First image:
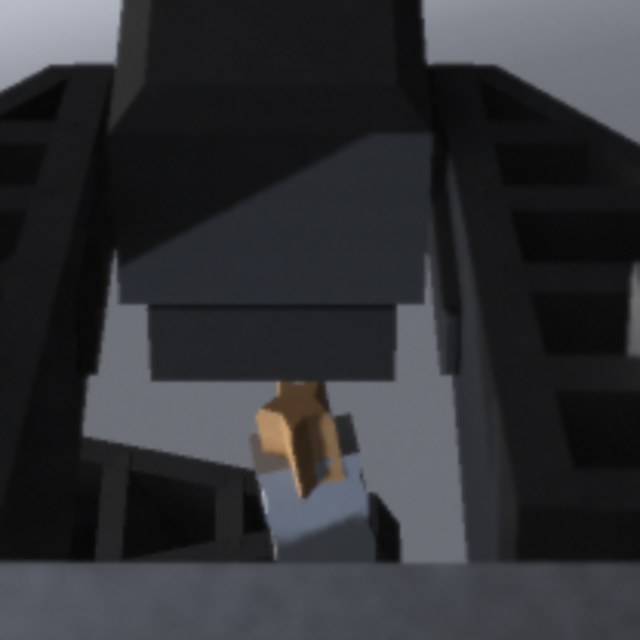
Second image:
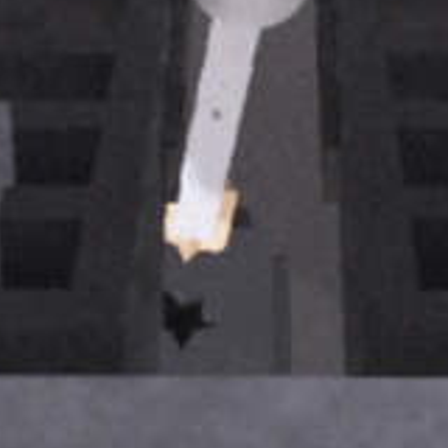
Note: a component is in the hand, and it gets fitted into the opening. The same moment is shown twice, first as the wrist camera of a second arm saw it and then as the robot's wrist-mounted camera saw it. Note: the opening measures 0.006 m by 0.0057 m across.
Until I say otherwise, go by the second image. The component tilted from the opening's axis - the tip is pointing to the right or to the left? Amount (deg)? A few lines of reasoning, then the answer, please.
Tip at (191,235)
20 mm back along its center line: (224,82)
If it were straight, that would be at (181,108)
The difference has a component of 44.5 px to the right
At about 13.93 px/mm, that's 44.5 / 13.93 = 3.2 mm
Its tail end leans asin(3.2 / 20) = 9° that way, so its tip points to the left
Answer: 9° left
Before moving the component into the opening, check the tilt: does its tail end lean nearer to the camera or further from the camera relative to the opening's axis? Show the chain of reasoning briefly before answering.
Tip at (191,235)
20 mm back along its center line: (224,82)
If it were straight, that would be at (181,108)
The difference has a component of 24.1 px further from the camera
At about 12.36 px/mm, that's 24.1 / 12.36 = 1.9 mm
Its tail end leans asin(1.9 / 20) = 5° that way, so its tip points nearer to the camera
Answer: Further
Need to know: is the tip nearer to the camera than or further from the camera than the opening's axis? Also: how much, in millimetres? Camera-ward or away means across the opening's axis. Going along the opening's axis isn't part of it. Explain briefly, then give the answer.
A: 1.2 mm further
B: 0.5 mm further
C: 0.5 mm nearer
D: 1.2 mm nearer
The second image: tip at (191,235), opening at (182,314)
The first image: tip at (295,401), opening at (273,293)
Let g be the gap along the axis, d the offset away from the second image's camera, and s the offset to the right in the second image
s ≈ 1.2 mm
In the second image it looks 5.8 mm out along the axis: 0.41 g + 0.91 d - 0.01 s = 5.8
In the first image it looks 7.2 mm out along the axis: 0.69 g + 0.08 d - 0.72 s = 7.2
Solving: g = 11.5 mm, d = 1.2 mm
Answer: A
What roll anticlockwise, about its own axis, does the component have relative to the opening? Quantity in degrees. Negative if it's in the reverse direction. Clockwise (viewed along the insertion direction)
-10
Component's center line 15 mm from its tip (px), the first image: (318,514)
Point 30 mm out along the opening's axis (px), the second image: (167,135)
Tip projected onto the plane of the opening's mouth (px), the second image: (195,298)
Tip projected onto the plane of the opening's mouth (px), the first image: (295,281)
